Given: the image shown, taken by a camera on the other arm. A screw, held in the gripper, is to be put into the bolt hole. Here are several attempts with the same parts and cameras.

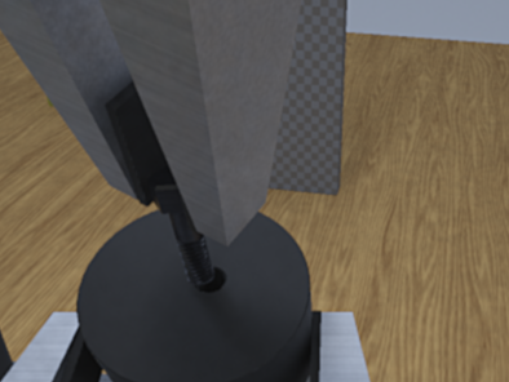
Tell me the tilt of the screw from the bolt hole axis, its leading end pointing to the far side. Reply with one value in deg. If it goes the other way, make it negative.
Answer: -18

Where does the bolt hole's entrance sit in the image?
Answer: [210, 279]

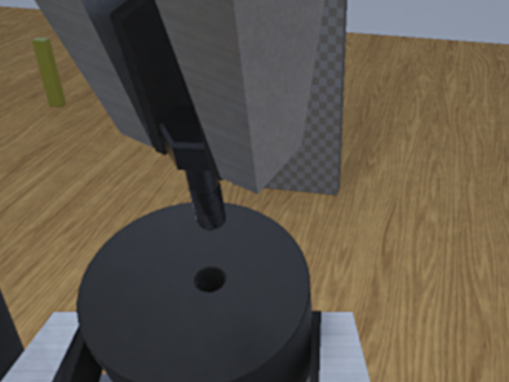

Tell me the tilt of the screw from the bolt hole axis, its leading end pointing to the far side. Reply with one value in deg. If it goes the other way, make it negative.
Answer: 5

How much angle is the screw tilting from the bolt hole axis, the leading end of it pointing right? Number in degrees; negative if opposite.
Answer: -2

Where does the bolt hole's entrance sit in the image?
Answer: [210, 279]
